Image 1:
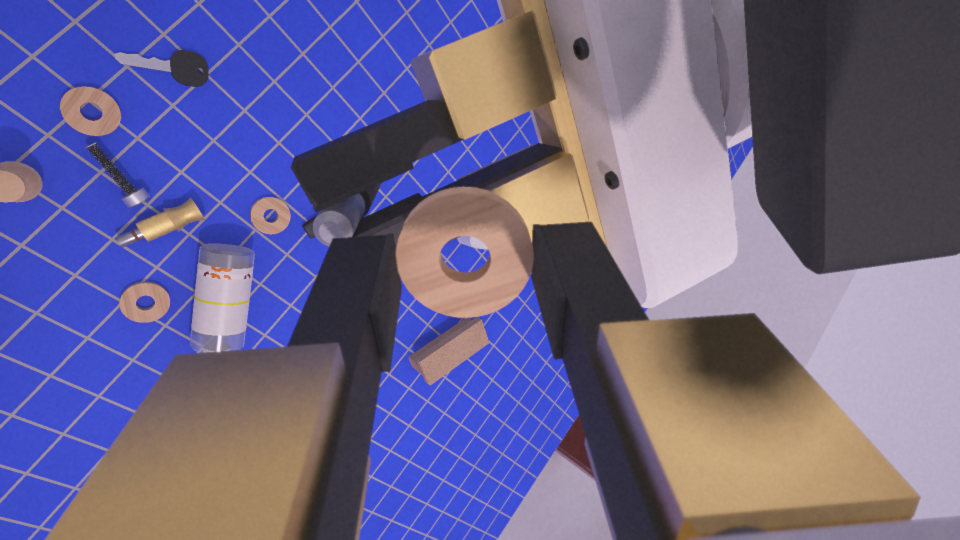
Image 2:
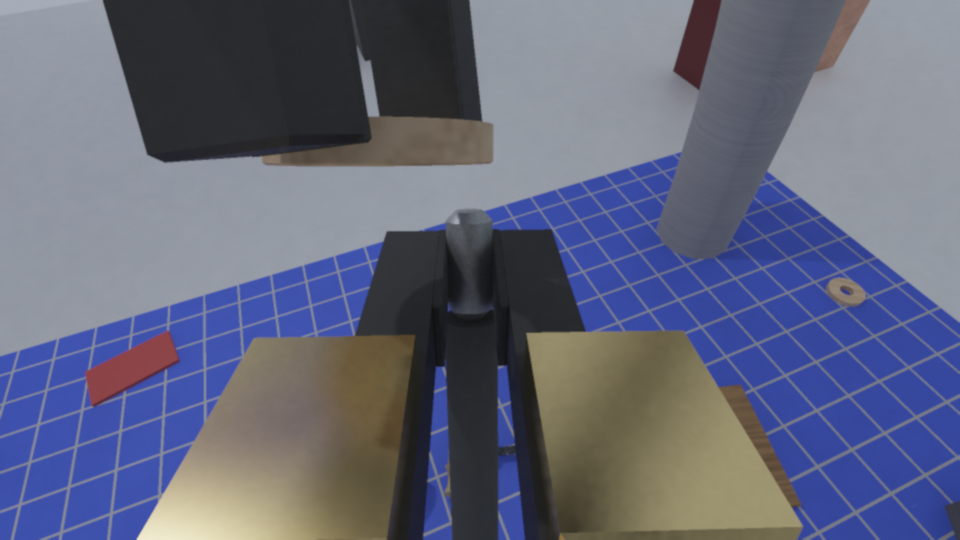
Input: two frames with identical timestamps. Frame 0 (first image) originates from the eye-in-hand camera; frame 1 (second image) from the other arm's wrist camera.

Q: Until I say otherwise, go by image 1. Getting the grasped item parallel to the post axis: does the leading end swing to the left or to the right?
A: left
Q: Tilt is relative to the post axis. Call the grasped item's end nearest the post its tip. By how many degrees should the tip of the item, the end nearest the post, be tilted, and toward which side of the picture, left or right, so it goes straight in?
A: 2° to the left
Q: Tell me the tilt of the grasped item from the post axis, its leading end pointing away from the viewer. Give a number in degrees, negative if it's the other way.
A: -1
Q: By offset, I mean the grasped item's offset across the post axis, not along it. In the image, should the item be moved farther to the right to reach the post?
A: No
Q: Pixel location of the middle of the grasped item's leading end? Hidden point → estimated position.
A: (465, 250)
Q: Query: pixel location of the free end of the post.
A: (331, 232)
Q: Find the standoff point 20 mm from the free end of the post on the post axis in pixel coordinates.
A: (308, 269)
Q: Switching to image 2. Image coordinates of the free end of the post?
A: (468, 210)
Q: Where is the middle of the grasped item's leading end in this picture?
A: (383, 163)
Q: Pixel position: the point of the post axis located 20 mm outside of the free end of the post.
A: (466, 107)
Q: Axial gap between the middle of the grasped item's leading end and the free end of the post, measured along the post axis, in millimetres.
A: 11.5 mm
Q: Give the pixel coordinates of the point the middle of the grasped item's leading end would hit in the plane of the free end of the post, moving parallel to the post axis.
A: (389, 246)
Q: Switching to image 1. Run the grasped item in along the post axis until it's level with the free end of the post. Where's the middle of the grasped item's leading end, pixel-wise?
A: (463, 231)
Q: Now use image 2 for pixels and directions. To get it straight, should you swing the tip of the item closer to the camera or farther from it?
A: farther
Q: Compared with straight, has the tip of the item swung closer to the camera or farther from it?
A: closer
